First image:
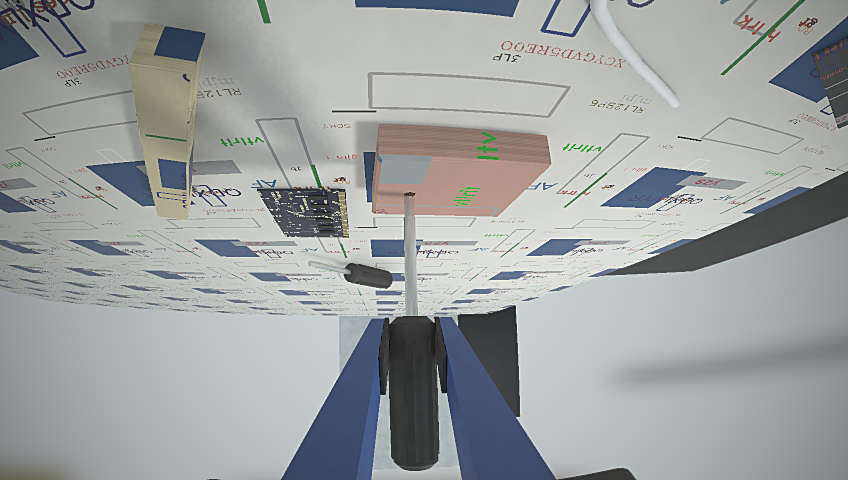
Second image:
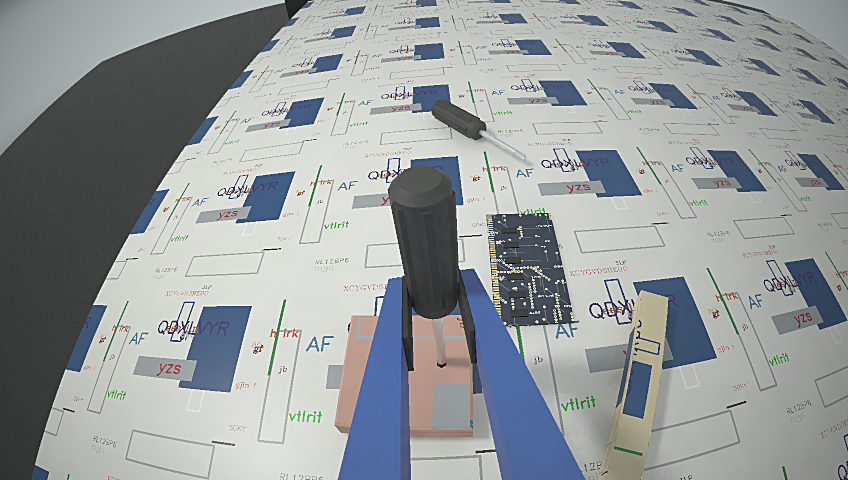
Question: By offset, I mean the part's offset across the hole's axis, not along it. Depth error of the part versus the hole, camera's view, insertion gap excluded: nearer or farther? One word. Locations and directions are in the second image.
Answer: farther
